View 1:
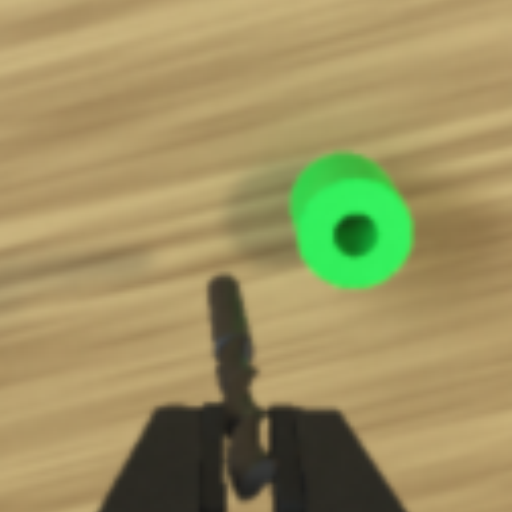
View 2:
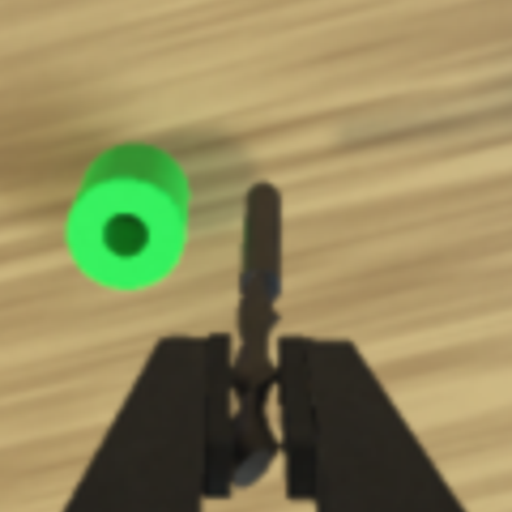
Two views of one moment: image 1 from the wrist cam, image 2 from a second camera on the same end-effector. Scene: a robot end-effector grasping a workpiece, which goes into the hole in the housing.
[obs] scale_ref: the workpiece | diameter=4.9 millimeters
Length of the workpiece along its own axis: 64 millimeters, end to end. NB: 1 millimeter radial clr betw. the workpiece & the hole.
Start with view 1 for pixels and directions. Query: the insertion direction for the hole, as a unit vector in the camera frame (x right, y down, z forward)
[0.00, -0.25, 0.97]

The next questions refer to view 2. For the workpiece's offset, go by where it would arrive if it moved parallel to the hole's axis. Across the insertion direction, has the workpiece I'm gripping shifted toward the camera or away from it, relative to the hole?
It has shifted toward the camera.

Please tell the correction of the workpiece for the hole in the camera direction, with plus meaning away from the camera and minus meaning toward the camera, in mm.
+8.7 mm

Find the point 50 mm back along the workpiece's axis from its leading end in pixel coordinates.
(256, 386)

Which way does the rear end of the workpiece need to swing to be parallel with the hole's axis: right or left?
right

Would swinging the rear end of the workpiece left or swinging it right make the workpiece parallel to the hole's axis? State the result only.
right

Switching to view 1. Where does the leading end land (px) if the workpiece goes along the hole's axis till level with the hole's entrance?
(223, 280)

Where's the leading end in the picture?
(223, 289)

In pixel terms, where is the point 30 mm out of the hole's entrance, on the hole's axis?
(384, 304)

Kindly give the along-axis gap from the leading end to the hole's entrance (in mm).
3.9 mm

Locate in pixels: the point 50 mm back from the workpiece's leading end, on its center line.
(245, 422)

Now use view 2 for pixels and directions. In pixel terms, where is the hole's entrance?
(125, 235)

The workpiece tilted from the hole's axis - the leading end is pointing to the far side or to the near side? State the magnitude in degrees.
near side, 4 degrees

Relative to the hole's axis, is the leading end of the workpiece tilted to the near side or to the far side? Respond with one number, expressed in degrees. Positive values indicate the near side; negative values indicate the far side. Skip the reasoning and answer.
4

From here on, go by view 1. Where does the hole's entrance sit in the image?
(355, 235)

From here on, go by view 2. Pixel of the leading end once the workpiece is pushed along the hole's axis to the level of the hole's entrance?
(262, 188)

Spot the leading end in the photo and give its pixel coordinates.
(263, 197)

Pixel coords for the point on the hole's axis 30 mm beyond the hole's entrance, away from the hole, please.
(104, 322)

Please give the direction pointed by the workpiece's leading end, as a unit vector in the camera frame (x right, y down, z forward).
[0.04, -0.30, 0.95]
